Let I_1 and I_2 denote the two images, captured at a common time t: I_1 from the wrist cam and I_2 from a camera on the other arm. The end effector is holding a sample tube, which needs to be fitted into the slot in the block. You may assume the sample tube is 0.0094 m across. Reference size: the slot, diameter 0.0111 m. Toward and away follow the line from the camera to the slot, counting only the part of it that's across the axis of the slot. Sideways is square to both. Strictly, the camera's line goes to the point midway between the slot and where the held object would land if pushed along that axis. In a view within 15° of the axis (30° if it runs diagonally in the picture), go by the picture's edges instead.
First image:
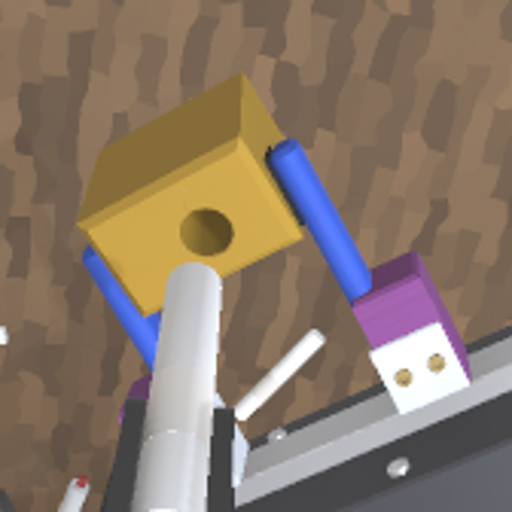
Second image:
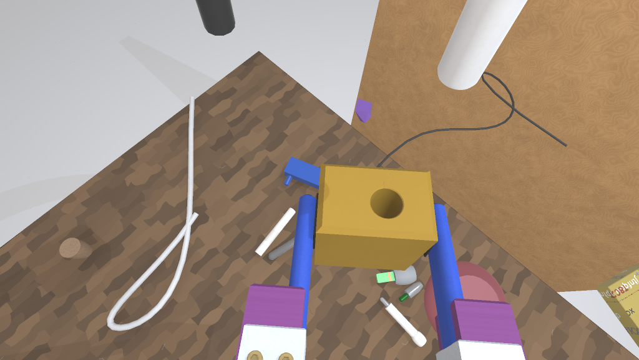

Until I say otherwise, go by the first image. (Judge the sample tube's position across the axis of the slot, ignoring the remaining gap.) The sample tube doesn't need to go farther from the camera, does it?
Yes, it does.
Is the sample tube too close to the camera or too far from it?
Too close
